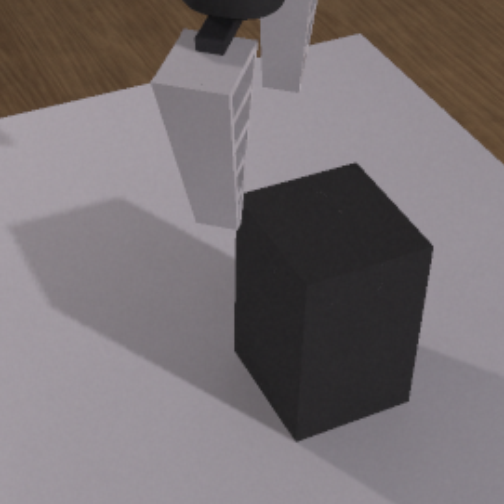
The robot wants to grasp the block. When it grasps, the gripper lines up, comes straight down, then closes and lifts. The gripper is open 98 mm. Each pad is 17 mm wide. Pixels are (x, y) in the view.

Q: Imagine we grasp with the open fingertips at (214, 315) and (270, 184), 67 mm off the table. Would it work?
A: No.
